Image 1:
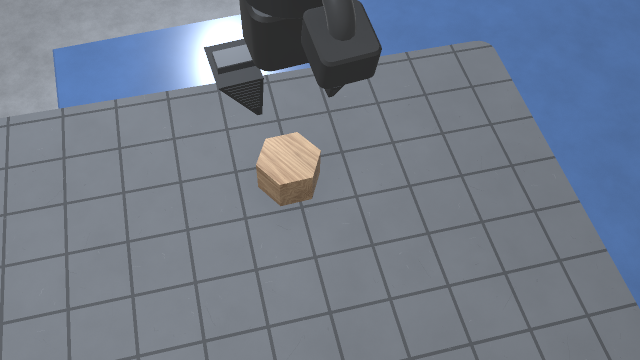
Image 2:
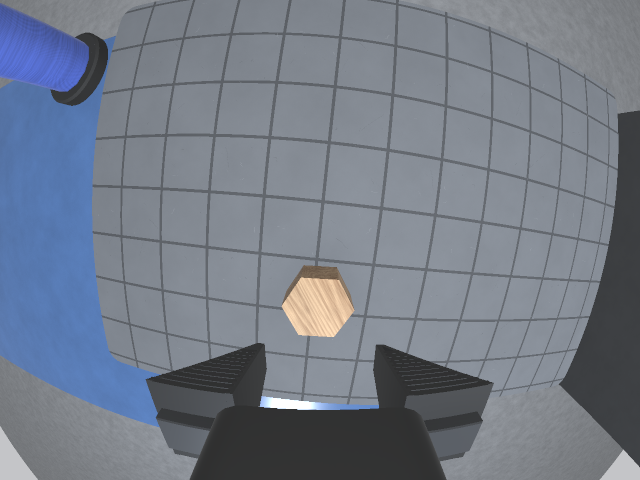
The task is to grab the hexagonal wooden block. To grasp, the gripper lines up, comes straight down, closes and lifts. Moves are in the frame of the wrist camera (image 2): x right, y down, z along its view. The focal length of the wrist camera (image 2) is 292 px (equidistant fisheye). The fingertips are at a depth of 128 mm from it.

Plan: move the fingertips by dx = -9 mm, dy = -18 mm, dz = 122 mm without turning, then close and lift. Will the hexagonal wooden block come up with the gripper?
No.

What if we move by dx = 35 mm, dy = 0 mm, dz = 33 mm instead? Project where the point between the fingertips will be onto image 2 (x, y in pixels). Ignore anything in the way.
(380, 334)

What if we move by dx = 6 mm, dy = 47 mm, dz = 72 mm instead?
(328, 378)
